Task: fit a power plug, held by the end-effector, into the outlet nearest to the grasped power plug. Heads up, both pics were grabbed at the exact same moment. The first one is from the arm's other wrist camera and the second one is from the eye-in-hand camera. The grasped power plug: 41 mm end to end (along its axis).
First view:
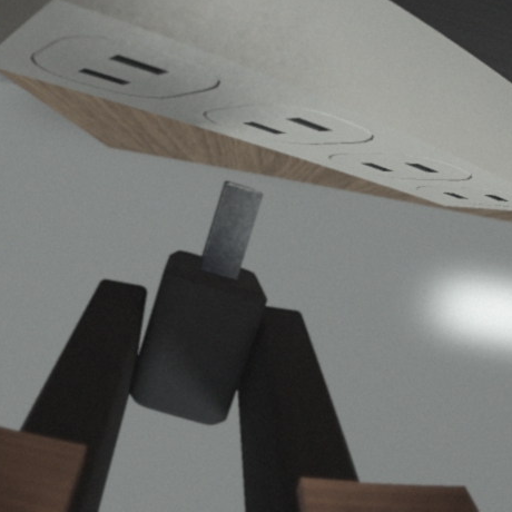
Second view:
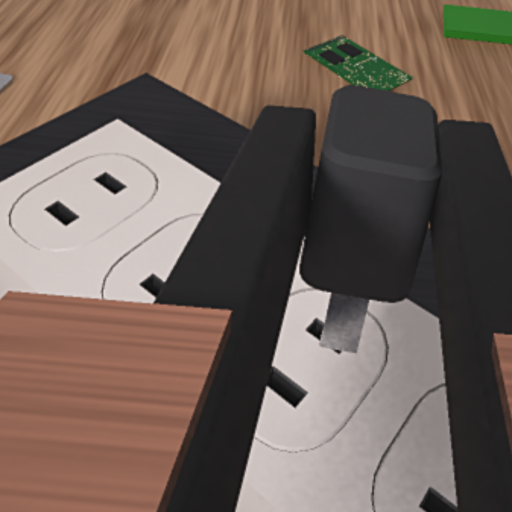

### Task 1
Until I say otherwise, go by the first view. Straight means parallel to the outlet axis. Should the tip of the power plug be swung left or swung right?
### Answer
It should be swung left.

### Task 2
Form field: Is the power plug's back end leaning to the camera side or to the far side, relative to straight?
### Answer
The back end leans 6° to the far side.

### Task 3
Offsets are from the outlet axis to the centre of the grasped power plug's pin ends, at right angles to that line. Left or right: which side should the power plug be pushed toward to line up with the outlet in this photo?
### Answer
right

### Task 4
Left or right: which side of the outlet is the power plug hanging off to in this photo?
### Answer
left

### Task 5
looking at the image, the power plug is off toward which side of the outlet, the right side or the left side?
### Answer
the left side
